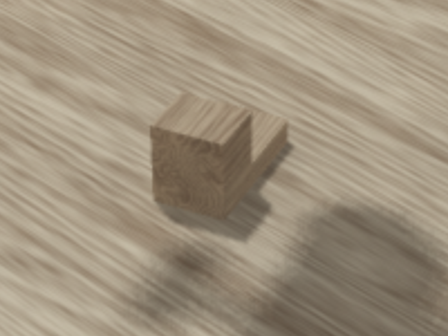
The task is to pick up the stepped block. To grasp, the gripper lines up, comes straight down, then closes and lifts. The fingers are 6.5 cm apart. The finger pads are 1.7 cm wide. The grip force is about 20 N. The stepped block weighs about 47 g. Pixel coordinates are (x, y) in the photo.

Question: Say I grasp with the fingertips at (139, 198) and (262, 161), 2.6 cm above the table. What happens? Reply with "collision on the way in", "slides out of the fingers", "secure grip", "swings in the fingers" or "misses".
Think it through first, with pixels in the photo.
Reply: Way in: clear.
The fingers overlap it by 1.8 cm from their tips.
They meet a corner or a slope.
That's too steep for friction to hold.
Answer: slides out of the fingers
